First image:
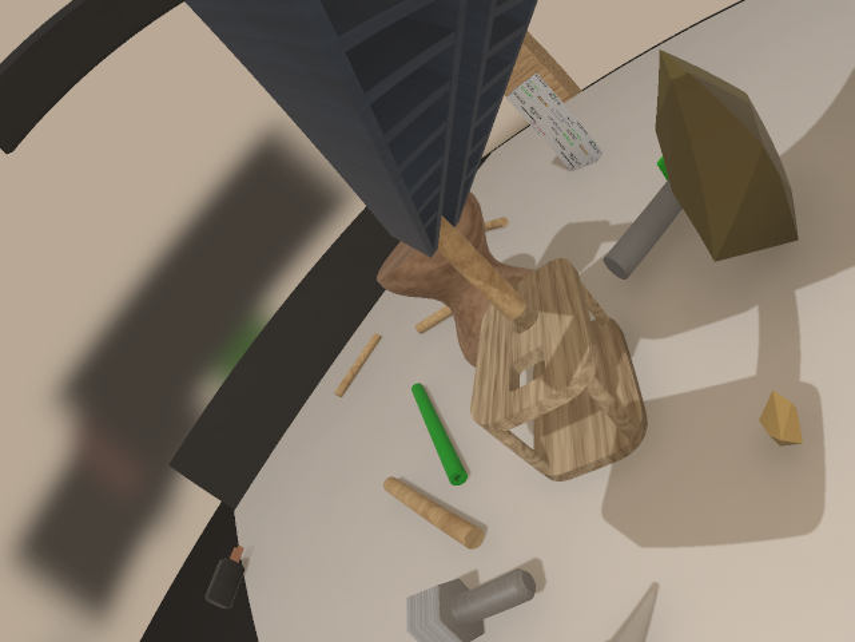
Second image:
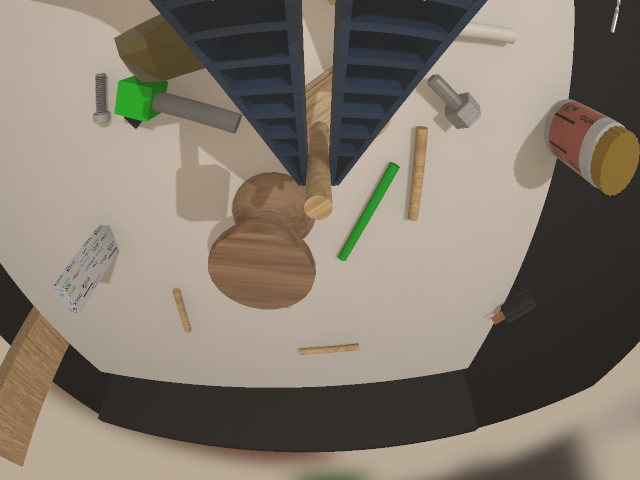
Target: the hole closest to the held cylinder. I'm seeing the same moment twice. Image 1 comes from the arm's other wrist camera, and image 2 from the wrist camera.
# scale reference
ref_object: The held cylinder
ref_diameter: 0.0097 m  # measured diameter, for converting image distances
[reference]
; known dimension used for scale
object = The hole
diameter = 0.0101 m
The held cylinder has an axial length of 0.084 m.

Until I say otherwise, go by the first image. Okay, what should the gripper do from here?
It's lined up and straight, so push it straight in.
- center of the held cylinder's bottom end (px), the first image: x=516, y=310
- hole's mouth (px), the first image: x=525, y=320
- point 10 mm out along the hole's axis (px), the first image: x=509, y=303
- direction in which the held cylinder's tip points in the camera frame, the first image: [0.71, 0.62, 0.33]
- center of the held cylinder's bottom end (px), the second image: x=318, y=133
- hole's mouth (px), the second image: x=318, y=130
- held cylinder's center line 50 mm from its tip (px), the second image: x=318, y=166
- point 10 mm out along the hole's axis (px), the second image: x=318, y=135
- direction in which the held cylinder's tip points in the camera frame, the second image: [0.00, -0.64, 0.76]
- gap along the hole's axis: 5.9 mm
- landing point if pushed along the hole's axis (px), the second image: x=318, y=130
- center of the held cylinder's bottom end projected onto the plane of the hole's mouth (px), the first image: x=526, y=320
